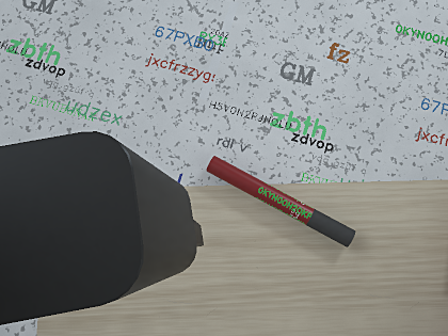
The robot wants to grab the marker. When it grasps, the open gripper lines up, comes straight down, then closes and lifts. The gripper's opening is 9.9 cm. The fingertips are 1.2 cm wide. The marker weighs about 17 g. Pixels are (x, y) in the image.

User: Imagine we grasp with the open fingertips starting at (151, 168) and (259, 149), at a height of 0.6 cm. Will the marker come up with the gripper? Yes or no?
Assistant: No
